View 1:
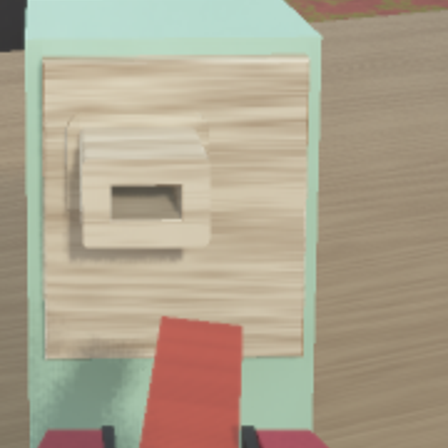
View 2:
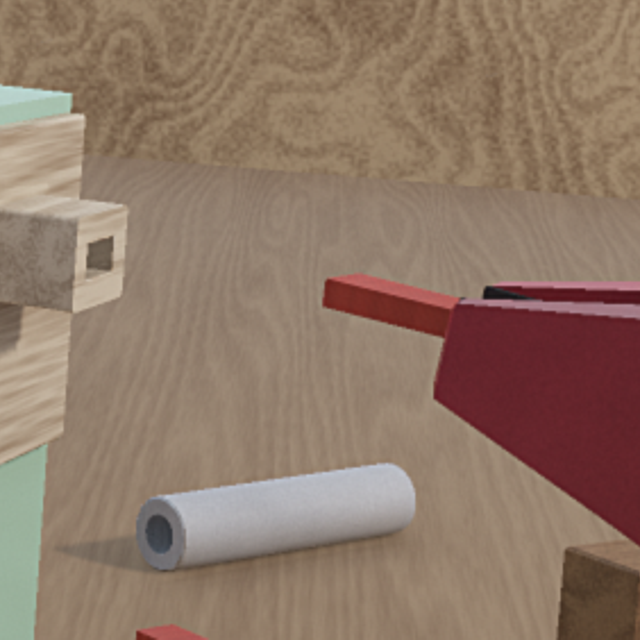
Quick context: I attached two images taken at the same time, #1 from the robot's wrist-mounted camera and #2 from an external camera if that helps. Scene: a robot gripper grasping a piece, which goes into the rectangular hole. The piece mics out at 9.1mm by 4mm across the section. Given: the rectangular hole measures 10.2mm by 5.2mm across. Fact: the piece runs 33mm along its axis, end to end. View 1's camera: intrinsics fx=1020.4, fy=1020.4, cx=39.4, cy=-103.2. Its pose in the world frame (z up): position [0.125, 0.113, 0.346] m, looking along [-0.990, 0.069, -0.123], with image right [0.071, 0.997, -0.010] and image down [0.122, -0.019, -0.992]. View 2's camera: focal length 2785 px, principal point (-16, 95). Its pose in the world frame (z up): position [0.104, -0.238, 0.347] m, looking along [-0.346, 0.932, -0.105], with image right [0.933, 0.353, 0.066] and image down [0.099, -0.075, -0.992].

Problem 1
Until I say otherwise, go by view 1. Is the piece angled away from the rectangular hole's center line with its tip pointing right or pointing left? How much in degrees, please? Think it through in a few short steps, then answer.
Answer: Tip at (201, 334)
10 mm back along its center line: (195, 392)
If it were straight, that would be at (217, 388)
The difference has a component of 21.4 px left
At about 9.71 px/mm, that's 21.4 / 9.71 = 2.2 mm
Its rear end leans asin(2.2 / 10) = 13° that way, so its tip points right
Answer: 13° right

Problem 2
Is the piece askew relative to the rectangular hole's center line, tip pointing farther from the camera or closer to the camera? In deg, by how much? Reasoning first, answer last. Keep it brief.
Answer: Tip at (201, 334)
10 mm back along its center line: (195, 392)
If it were straight, that would be at (217, 388)
The difference has a component of 0.7 px farther from the camera
At about 9.04 px/mm, that's 0.7 / 9.04 = 0.1 mm
Its rear end leans asin(0.1 / 10) = 1° that way, so its tip points closer to the camera
Answer: 1° closer
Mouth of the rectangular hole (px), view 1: (146, 203)
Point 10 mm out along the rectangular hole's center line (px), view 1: (153, 234)
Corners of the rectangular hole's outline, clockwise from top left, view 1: (111, 186), (181, 186), (181, 220), (111, 220)
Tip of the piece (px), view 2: (338, 289)
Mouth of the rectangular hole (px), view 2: (100, 258)
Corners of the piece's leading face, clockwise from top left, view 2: (325, 280), (354, 275), (351, 297), (322, 302)
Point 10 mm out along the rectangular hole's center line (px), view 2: (165, 267)
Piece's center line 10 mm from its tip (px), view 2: (401, 305)
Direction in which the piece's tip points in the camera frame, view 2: [-0.79, -0.18, 0.59]
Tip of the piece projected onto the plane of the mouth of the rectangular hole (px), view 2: (107, 257)
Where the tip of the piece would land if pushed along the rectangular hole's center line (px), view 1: (164, 204)

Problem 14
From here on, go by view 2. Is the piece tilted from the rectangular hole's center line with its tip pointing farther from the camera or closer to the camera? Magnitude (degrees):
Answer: 11° farther

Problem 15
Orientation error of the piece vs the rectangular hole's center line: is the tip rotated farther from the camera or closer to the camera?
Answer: Farther
